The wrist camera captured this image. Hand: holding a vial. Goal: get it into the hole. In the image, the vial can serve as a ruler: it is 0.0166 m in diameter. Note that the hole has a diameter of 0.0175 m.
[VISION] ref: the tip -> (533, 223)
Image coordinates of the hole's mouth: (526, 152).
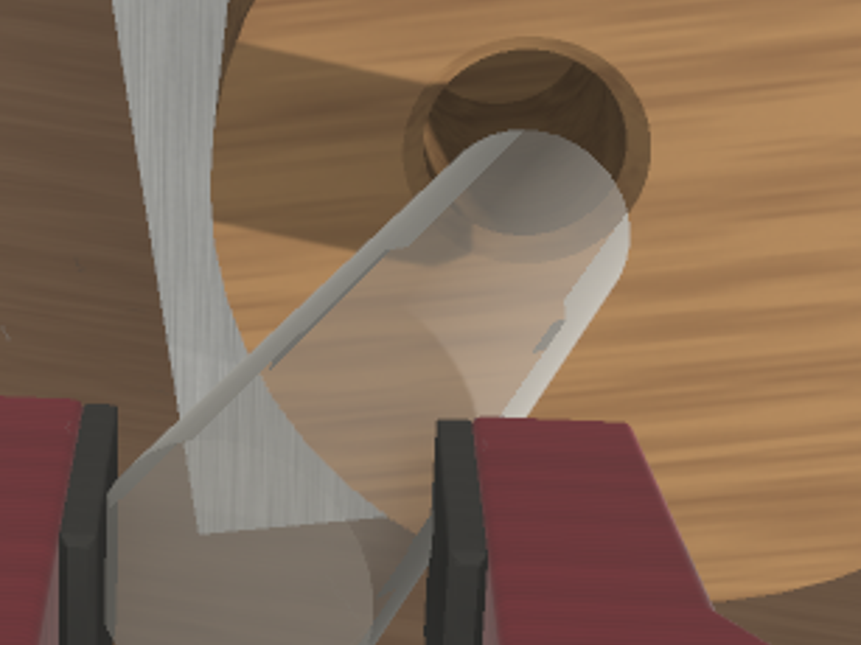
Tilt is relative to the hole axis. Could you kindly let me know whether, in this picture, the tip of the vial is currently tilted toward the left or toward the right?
The tip is tilted toward the right.
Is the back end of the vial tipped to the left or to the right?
left
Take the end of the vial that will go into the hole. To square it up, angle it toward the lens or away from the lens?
Toward the lens
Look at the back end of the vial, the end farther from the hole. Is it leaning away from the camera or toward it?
Toward it
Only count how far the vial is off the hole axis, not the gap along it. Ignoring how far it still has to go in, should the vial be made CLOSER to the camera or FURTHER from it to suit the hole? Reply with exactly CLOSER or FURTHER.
CLOSER
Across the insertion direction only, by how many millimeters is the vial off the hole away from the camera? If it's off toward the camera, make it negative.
+4 mm
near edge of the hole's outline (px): (506, 59)
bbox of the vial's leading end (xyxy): [447, 137, 621, 308]
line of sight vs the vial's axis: 21.1°
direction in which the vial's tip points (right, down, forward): [0.37, -0.16, 0.91]
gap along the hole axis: 6 mm
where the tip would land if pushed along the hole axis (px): (527, 193)
